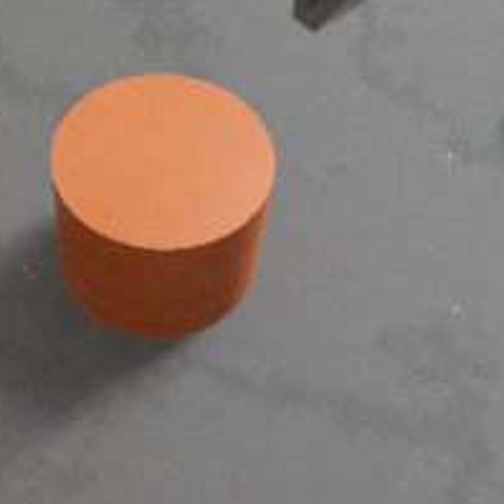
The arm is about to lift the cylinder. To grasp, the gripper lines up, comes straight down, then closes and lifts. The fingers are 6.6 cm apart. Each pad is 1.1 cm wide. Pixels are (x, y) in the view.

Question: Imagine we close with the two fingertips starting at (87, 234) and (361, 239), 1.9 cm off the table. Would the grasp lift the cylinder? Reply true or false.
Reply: false
